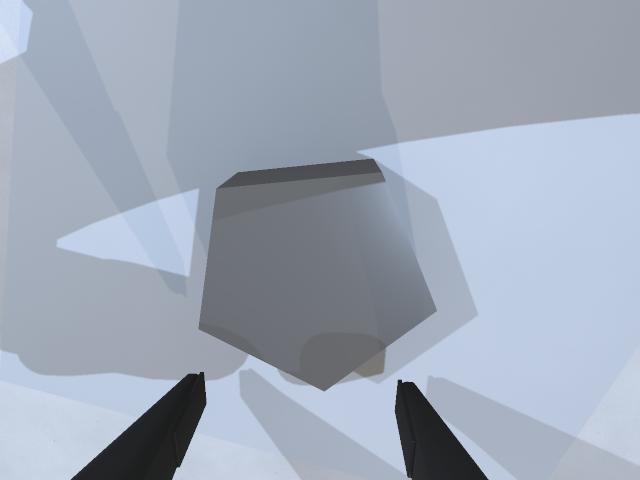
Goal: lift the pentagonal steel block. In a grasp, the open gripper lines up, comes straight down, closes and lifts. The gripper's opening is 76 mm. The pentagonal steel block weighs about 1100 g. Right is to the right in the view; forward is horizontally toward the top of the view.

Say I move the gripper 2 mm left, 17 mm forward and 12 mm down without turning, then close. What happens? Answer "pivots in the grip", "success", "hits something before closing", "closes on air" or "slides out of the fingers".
slides out of the fingers
